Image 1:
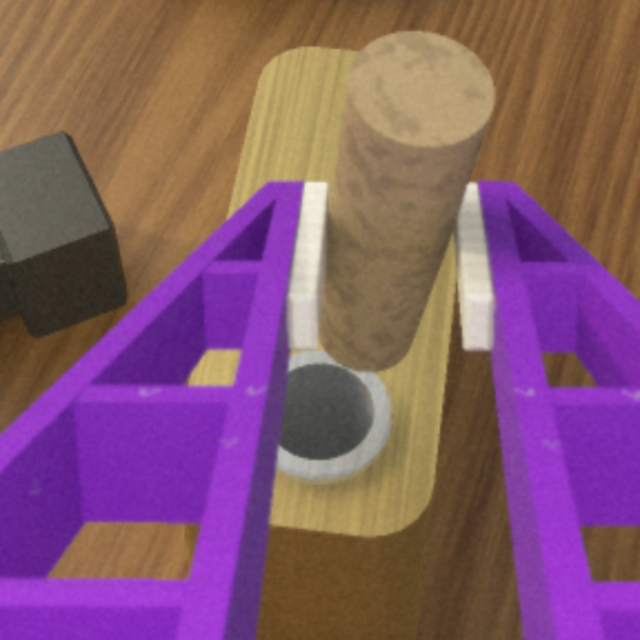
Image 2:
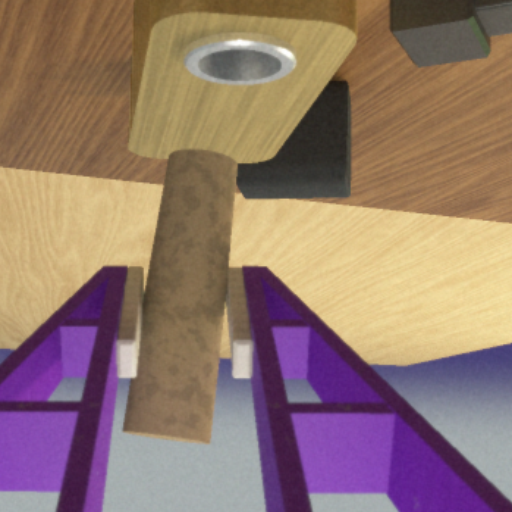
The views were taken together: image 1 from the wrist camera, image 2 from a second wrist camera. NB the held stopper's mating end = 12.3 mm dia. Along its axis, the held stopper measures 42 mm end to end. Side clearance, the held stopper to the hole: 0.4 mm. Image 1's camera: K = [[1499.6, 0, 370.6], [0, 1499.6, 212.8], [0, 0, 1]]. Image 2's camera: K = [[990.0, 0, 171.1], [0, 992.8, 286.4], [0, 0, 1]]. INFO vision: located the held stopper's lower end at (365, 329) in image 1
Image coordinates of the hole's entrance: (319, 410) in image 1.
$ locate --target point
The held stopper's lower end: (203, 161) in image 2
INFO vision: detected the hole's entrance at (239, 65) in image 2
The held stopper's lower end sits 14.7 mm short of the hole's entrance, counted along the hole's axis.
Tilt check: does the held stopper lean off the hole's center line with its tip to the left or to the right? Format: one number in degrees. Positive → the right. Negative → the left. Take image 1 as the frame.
-6
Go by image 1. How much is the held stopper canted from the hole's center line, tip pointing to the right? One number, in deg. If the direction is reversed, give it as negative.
-6
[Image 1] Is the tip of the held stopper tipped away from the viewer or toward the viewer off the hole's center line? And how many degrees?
2° away
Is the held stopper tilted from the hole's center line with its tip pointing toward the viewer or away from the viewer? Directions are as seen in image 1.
Away
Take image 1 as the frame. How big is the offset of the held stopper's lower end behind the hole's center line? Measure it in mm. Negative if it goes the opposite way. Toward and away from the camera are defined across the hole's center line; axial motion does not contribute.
1.9
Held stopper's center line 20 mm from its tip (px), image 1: (388, 229)
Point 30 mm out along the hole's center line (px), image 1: (316, 264)
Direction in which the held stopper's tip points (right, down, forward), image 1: [-0.12, 0.56, 0.82]
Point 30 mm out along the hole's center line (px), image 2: (235, 257)
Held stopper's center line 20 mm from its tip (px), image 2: (186, 287)
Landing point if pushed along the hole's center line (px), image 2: (205, 69)
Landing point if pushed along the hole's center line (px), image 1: (363, 396)
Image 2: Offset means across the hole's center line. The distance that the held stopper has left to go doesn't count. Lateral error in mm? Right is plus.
-5.3 mm
